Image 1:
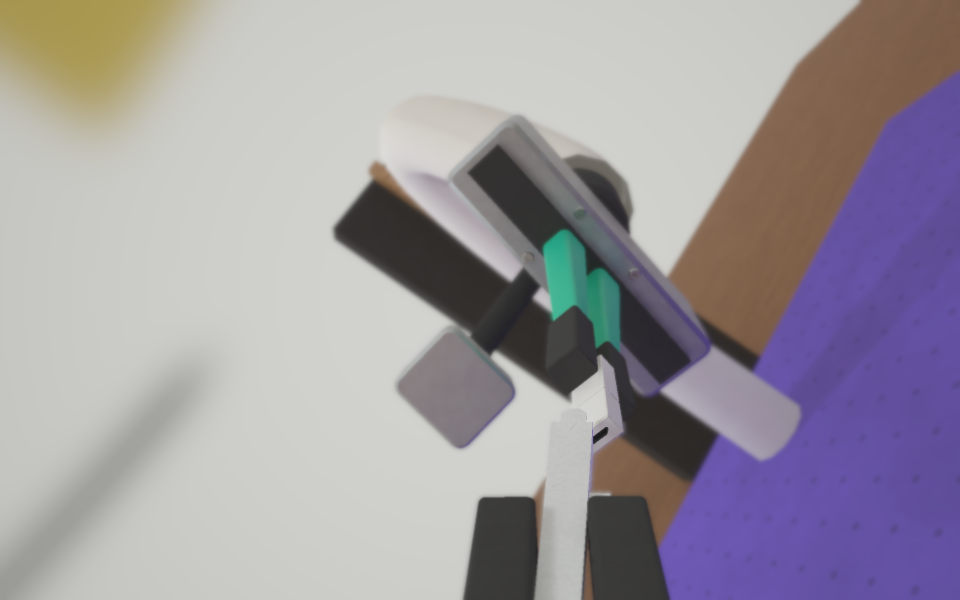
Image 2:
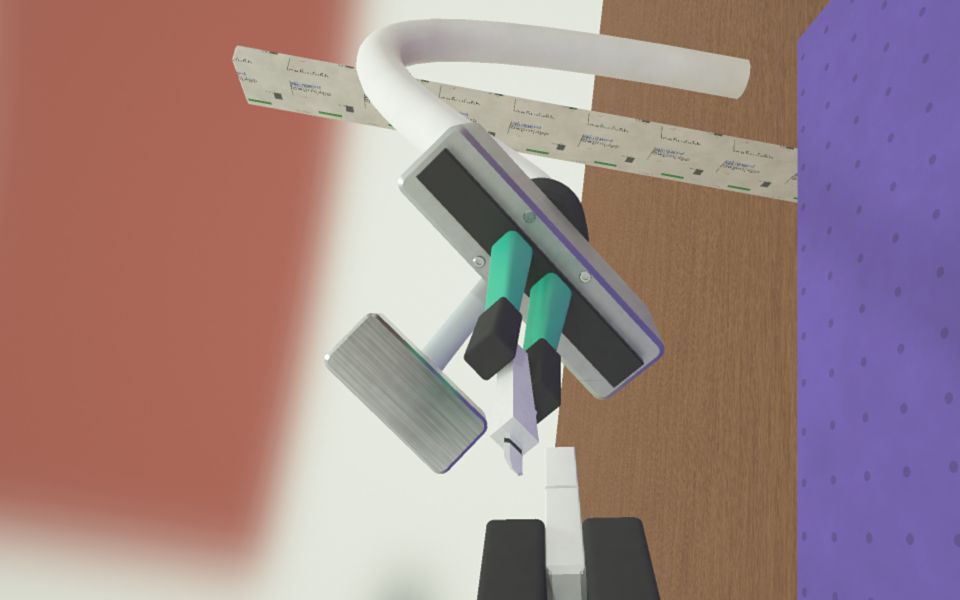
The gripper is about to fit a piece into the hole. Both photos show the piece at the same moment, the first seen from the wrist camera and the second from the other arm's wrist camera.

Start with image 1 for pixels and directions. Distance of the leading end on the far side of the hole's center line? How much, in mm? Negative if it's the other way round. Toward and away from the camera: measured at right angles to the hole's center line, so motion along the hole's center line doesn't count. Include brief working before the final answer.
Image 1: leading end at (574, 409), hole at (597, 437)
Image 2: leading end at (514, 471), hole at (560, 470)
Let g be the gap along the axis, d the offset away from image 1's camera, and s the offset to the right in image 1
s ≈ -4.6 mm
In image 1 it looks -6.0 mm out along the axis: 0.47 g + 0.88 d + 0.03 s = -6.0
In image 2 it looks -8.7 mm across the axis (right is positive): 0.79 d + 0.61 s = -8.7
Solving: g = 1.5 mm, d = -7.5 mm
Answer: -7.5
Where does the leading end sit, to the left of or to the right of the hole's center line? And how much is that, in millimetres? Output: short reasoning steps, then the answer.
Leading end at (574, 409), hole at (597, 437)
Gap along the axis ≈ 1.5 mm
Pushed straight in, it lands at (574, 406)
Its miss has a component of 21.8 px left
Scale that way ≈ 4.74 px/mm
Offset = 21.8 / 4.74 = 4.6 mm
Answer: Left, 4.6 mm
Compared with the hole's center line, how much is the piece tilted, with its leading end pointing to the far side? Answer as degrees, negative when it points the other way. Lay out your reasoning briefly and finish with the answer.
If it were straight, the piece would be seen about 26° from end-on
It's seen about 25° from end-on
Its tail end leans 26 - 25 = 1° to the near side, so its leading end points to the far side
Answer: 1
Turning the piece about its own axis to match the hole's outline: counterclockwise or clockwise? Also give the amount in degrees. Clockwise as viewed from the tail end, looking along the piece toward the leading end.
Counterclockwise, 39 degrees
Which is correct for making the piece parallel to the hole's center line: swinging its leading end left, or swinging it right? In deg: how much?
Left, 2 degrees
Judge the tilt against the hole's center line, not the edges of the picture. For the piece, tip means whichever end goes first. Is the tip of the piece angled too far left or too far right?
Too far right
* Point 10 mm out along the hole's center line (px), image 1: (600, 460)
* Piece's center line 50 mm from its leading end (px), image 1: (562, 556)
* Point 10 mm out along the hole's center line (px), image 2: (559, 445)
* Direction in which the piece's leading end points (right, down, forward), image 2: [-0.05, 0.28, -0.96]
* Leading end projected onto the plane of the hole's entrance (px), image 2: (514, 476)
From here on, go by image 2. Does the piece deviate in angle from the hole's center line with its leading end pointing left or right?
Right
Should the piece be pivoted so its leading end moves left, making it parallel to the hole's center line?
Yes
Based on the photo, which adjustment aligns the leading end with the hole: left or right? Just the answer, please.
Right
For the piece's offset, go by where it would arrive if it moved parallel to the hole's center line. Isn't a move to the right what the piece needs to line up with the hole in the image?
Yes
